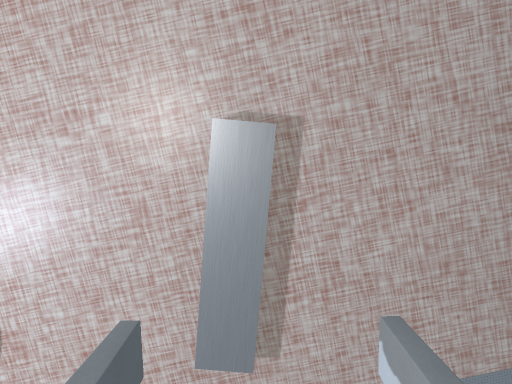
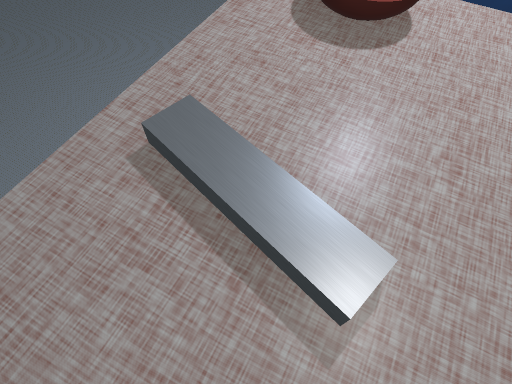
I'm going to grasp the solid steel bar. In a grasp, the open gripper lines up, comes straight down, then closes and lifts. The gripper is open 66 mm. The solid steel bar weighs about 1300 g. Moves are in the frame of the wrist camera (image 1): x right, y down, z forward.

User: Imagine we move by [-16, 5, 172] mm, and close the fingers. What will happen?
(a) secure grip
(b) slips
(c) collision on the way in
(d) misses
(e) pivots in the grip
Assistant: a

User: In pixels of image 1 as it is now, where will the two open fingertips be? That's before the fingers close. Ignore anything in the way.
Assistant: [193, 255] and [280, 254]

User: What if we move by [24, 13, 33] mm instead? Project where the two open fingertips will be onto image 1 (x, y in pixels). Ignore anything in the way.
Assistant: [234, 345] and [412, 342]

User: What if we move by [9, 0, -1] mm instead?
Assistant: [174, 351] and [414, 347]

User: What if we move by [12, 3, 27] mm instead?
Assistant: [199, 324] and [386, 321]

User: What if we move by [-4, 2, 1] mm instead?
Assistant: [128, 353] and [362, 350]

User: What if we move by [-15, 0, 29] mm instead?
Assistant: [125, 314] and [308, 311]

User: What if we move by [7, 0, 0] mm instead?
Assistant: [167, 349] and [404, 345]
